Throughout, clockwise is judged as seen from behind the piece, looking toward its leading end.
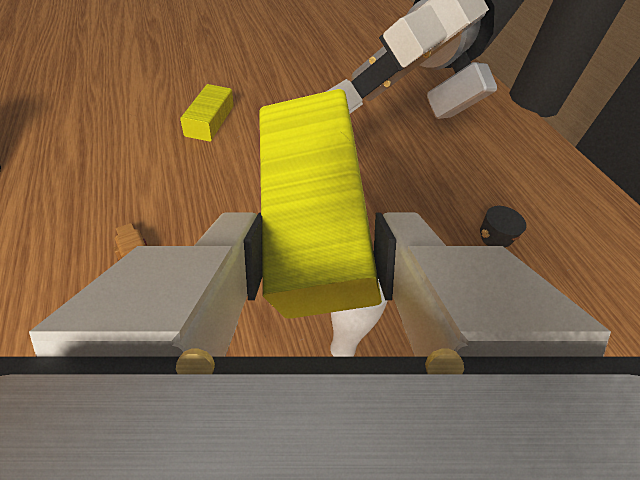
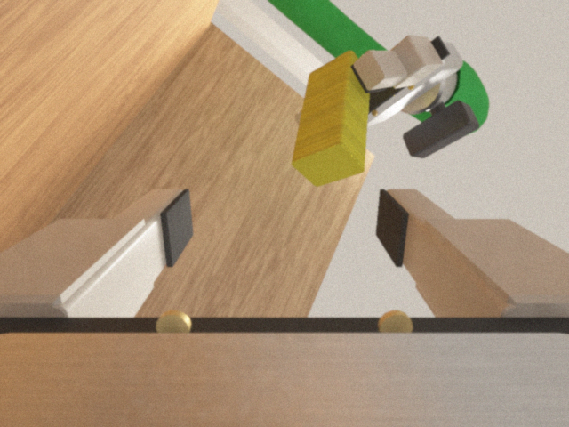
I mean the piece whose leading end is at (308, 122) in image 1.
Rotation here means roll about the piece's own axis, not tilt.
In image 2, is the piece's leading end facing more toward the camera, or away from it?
Toward

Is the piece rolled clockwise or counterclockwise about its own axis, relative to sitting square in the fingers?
Counterclockwise

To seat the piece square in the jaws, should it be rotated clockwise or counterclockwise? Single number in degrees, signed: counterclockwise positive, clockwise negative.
-12
